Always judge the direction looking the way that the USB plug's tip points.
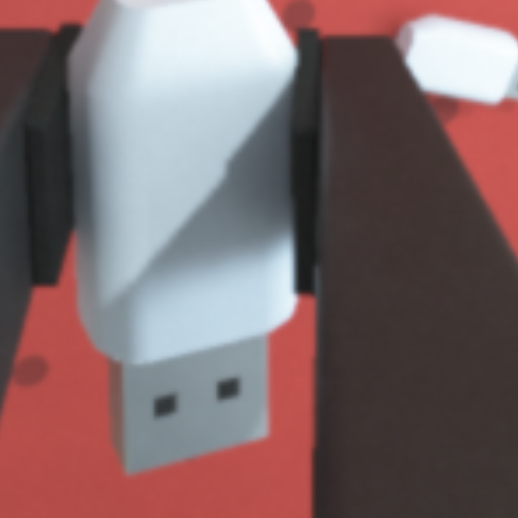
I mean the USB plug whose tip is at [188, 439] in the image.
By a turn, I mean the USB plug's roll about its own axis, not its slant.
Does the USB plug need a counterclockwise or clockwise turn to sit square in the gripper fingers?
Clockwise
